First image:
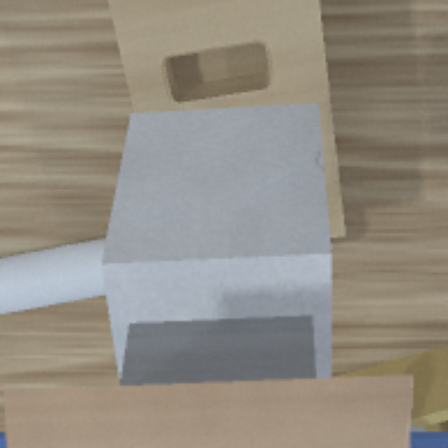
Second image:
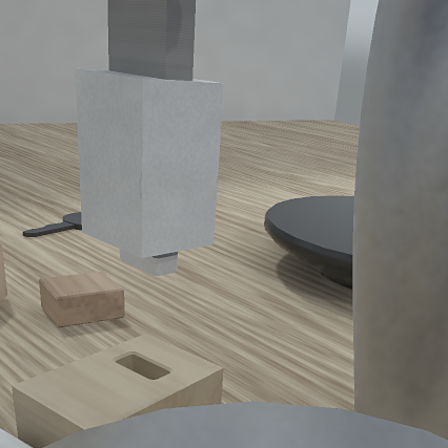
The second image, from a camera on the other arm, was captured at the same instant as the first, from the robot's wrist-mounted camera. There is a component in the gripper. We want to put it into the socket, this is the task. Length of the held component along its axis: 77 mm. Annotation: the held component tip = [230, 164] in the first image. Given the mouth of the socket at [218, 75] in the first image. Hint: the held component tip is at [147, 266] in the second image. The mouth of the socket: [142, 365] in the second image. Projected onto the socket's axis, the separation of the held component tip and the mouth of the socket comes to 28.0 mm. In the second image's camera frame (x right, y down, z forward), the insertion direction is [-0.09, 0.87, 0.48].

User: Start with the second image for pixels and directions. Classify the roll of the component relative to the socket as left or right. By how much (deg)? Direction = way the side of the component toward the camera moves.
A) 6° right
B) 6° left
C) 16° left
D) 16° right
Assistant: B
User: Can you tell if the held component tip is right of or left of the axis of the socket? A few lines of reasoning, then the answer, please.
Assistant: Leading end at [147, 266], socket at [142, 365]
Gap along the axis ≈ 28.0 mm
Pushed straight in, it lands at [147, 368]
Its miss has a component of 5.2 px right
Scale that way ≈ 3.85 px/mm
Offset = 5.2 / 3.85 = 1.4 mm
So: right
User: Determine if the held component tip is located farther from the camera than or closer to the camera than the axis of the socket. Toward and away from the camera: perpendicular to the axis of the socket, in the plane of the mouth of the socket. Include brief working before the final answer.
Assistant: The second image: leading end at [147, 266], socket at [142, 365]
The first image: leading end at [230, 164], socket at [218, 75]
Let g be the gap along the axis, d the offset away from the second image's camera, and s the offset to the right in the second image
s ≈ 1.3 mm
In the second image it looks 23.8 mm out along the axis: 0.88 g + 0.47 d = 23.8
In the first image it looks 2.3 mm across the axis (right is positive): -0.86 d + 0.51 s = 2.3
Solving: g = 28.1 mm, d = -1.9 mm
So: closer
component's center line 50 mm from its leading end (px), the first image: [220, 400]
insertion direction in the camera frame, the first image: [0.02, -0.69, 0.73]
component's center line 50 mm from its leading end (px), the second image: [150, 26]
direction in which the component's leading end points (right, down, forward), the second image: [-0.09, 0.88, 0.47]
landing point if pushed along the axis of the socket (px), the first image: [233, 74]
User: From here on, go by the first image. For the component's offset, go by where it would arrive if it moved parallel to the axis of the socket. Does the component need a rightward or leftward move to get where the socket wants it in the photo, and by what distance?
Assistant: Leftward, 2.3 mm
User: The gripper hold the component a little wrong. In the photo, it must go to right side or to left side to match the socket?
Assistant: Left side
